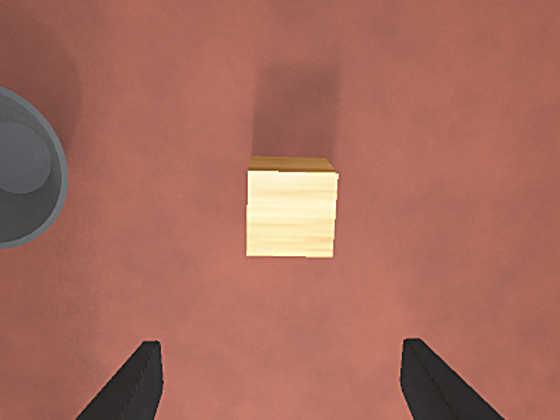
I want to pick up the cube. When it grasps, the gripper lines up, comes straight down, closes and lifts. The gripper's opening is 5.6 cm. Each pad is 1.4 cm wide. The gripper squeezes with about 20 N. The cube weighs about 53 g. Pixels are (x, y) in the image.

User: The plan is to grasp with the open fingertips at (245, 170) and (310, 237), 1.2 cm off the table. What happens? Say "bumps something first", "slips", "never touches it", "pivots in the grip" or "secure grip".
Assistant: bumps something first
